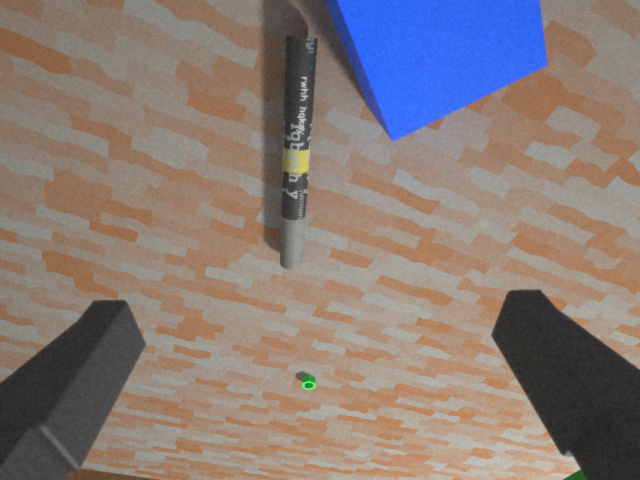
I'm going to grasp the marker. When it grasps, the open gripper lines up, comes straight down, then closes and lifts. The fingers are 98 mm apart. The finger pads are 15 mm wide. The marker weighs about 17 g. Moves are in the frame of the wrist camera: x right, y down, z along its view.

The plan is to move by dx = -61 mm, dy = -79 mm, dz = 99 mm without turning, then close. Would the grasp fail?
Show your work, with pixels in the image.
Open fingertips: (126, 142) and (298, 138)
Their height above the table: 10 mm
Way in: a finger hits the marker at (297, 127).
Answer: Yes

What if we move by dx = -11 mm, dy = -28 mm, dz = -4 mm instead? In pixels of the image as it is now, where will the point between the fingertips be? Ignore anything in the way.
(276, 216)

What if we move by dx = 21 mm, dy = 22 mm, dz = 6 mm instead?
(391, 390)
